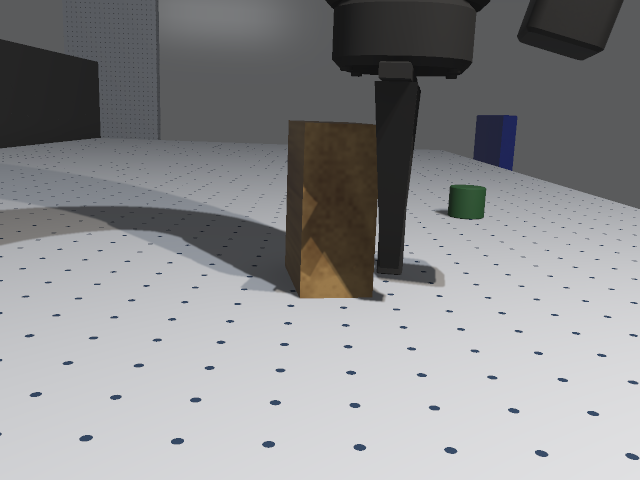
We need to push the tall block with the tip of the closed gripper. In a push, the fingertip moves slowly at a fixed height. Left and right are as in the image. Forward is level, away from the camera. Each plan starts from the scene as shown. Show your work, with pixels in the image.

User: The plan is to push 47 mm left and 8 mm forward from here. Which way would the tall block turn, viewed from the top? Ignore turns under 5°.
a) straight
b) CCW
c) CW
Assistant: Center of mass: (327, 203)
Path: (389, 271) to (285, 263)
Looking along the push, its line passes 30 mm left of the center of mass.
Pushing on the left turns it clockwise.
Answer: c

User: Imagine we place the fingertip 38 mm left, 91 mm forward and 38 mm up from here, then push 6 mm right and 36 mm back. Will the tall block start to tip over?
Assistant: Center of mass: (327, 203)
Path: (310, 164) to (320, 170)
The push is 53 mm up, and the edge of the base is 30 mm past the center of mass.
Tipping takes table friction over about 0.6, and most tables have less.
Answer: No.
